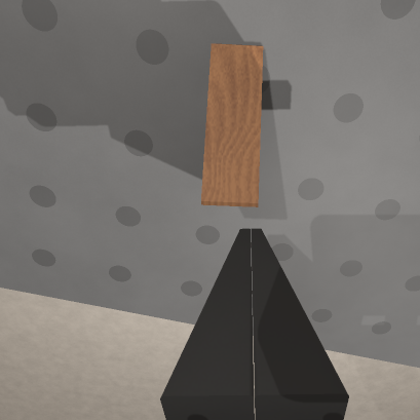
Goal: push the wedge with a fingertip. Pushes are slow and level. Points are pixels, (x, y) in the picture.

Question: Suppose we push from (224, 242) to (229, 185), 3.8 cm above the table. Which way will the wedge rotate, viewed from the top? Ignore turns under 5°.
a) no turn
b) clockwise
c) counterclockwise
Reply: a
